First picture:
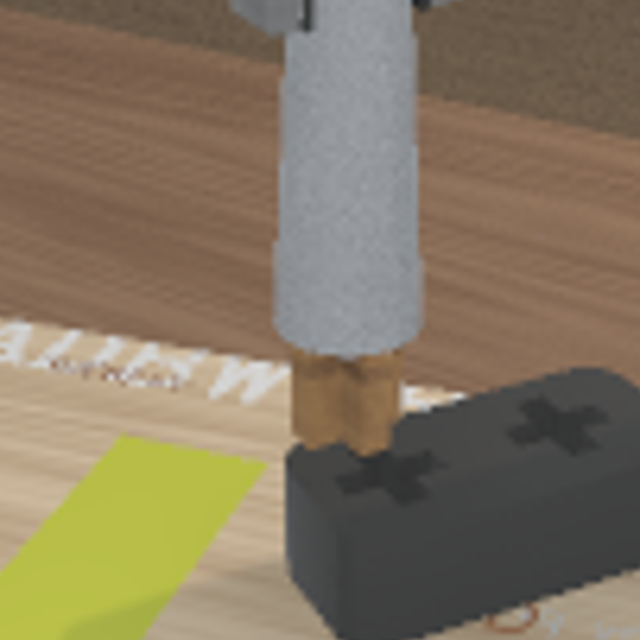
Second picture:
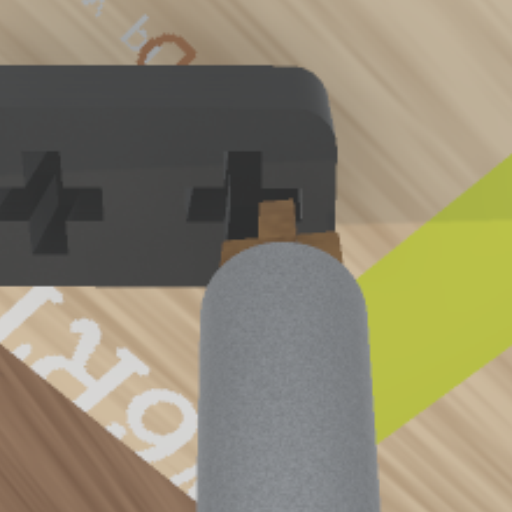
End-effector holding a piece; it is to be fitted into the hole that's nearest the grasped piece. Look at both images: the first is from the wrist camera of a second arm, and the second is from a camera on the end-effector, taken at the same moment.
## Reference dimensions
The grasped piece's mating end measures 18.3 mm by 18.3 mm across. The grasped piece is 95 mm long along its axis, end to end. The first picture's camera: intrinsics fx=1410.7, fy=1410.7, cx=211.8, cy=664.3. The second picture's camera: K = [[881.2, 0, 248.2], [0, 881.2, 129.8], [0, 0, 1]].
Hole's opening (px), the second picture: (243, 205)
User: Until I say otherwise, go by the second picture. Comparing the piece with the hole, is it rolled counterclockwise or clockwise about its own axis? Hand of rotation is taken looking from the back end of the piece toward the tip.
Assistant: Counterclockwise
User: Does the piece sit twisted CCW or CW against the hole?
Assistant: It sits twisted 6° CCW.
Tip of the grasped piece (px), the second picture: (281, 250)
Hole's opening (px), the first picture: (389, 472)
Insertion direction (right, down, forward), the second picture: [0.02, -0.35, 0.93]
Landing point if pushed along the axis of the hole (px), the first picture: (346, 471)
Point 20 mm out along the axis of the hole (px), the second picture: (239, 264)
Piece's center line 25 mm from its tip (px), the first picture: (347, 291)
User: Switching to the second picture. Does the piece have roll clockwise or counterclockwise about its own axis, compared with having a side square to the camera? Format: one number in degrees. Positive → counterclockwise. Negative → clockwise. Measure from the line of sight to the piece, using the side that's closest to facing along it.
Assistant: +4
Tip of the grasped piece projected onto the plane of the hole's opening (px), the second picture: (281, 225)
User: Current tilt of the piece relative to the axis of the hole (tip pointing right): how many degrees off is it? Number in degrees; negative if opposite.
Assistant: 0
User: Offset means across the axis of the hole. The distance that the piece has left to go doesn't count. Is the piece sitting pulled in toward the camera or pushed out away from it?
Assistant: Pushed out away from the camera, 4 mm.
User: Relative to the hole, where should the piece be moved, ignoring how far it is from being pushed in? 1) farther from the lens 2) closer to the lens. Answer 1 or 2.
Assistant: 2
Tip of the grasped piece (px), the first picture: (346, 428)
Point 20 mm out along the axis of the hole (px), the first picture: (392, 369)
